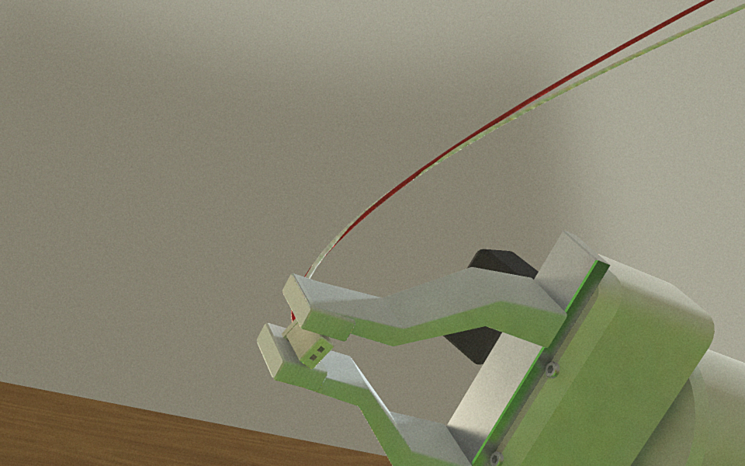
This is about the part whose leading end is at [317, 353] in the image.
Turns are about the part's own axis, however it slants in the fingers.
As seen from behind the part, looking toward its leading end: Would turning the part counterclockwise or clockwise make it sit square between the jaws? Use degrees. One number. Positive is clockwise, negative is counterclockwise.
+18
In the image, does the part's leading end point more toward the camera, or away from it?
toward
